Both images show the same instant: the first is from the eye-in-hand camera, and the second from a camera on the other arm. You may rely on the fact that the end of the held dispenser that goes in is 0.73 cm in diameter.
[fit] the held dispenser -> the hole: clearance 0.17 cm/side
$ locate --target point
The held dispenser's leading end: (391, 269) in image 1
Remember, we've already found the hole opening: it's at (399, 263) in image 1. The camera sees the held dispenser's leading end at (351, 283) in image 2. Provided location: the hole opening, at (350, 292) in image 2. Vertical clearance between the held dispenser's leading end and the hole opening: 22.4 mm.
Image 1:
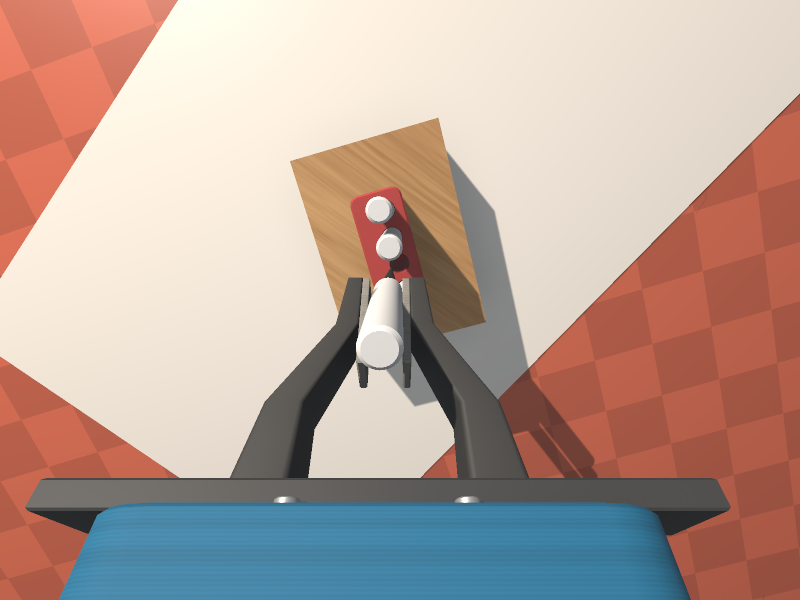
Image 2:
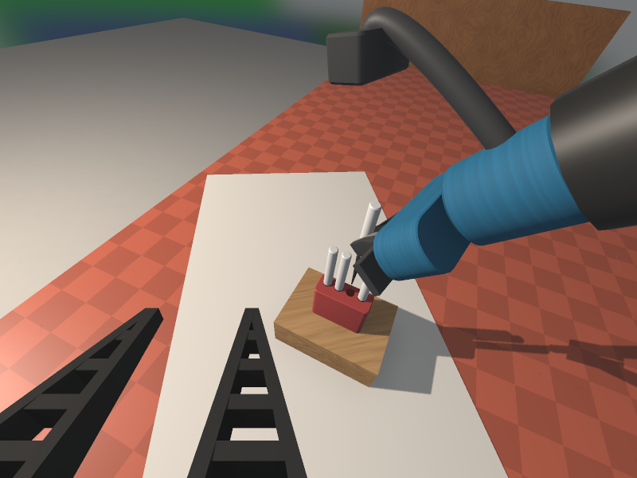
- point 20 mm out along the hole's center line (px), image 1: (399, 268)
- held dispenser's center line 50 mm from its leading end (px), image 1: (388, 290)
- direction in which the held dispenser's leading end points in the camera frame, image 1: [0.00, -0.22, 0.97]
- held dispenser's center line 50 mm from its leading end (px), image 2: (360, 254)
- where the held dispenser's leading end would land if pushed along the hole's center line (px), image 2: (348, 294)
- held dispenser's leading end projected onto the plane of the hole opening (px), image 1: (392, 263)
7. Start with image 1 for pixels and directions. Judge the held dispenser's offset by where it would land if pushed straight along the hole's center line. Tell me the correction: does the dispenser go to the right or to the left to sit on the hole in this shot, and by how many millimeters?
To the right, 3.9 millimeters
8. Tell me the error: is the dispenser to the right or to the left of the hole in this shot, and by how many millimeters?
To the left, 3.9 millimeters
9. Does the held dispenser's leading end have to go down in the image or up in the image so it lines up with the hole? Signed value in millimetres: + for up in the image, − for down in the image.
0.1
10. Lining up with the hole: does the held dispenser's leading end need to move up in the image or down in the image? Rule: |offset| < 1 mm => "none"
none
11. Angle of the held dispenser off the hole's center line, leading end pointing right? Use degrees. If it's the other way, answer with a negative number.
0
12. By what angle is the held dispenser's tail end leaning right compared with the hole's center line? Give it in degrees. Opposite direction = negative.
0
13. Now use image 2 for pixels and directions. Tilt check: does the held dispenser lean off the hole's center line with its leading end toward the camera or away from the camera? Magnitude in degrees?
0°
